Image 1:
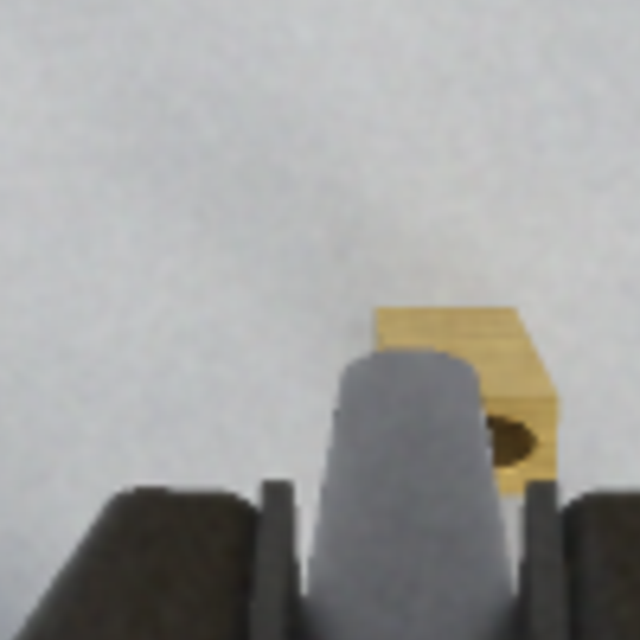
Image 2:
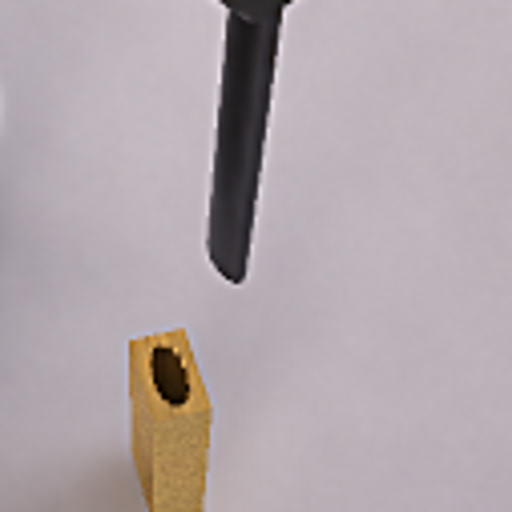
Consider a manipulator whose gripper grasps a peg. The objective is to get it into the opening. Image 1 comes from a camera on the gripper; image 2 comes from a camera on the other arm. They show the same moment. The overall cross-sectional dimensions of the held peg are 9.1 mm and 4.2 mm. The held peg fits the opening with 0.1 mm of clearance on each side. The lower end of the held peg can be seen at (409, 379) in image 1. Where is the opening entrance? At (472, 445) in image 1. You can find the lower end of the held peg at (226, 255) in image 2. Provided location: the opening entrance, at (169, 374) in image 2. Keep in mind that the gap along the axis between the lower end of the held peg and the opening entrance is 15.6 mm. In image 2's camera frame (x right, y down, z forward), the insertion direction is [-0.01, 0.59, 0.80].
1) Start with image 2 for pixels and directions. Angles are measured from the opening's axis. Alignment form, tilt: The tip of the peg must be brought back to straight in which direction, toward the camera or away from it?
The tip must be brought back 3° away from the camera.
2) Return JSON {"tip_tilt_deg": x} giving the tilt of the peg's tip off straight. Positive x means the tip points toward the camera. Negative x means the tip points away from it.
{"tip_tilt_deg": 3}
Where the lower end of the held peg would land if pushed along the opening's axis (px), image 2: (220, 323)
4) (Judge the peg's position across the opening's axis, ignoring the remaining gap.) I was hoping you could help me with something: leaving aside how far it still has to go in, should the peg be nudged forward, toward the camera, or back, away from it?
forward
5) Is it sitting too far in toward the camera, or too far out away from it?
Too far out away from it
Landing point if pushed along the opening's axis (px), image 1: (399, 330)
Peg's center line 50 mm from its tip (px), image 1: (409, 609)
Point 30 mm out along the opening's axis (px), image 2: (172, 234)
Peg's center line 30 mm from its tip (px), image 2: (247, 69)
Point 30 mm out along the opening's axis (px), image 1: (511, 574)
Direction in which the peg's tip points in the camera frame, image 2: [-0.03, 0.64, 0.77]
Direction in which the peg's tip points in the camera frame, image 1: [0.00, 0.05, 1.00]
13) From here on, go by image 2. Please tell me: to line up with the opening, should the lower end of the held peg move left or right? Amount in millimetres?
Left, 6.3 mm
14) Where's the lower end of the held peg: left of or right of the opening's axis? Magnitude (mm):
Right, 6.3 mm
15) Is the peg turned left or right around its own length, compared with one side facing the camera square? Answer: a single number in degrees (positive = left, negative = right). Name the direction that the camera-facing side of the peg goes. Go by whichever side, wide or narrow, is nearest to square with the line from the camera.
-24
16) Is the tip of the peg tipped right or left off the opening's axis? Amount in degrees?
Left, 1 degree
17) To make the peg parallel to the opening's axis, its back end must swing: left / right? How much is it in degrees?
Left, 1 degree
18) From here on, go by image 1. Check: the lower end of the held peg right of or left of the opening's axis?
Left
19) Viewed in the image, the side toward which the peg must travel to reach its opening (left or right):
Right
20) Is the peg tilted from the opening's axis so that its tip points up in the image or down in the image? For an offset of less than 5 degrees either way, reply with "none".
none
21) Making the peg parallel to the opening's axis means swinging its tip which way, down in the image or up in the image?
Up
